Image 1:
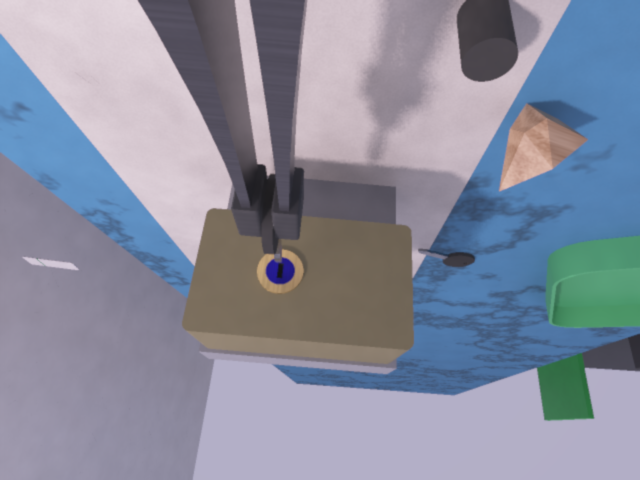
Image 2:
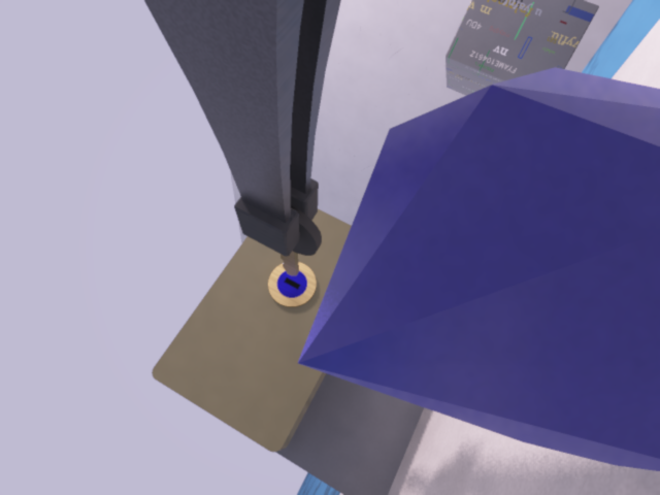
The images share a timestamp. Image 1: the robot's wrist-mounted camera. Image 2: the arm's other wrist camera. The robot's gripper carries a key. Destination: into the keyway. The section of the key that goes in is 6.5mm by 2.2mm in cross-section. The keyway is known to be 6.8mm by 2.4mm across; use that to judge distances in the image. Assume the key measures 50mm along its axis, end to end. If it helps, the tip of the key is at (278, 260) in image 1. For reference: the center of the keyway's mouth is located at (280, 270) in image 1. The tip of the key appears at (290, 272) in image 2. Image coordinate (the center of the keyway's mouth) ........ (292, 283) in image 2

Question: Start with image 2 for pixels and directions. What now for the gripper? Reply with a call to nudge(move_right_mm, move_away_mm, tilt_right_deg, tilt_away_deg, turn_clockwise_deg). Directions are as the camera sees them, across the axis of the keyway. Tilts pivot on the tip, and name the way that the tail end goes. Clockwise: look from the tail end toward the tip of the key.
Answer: nudge(0.1, 0.0, 0, 0, 0)
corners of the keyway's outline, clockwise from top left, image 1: (278, 262), (284, 263), (282, 278), (276, 277)
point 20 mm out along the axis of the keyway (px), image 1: (277, 252)
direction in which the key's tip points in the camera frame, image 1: [-0.05, 0.42, 0.91]
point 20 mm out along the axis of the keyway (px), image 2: (289, 264)
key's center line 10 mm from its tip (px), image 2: (289, 262)
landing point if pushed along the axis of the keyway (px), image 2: (292, 283)
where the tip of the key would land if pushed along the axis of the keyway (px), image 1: (280, 270)

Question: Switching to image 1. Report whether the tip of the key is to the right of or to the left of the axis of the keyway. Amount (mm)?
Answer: 0.0 mm
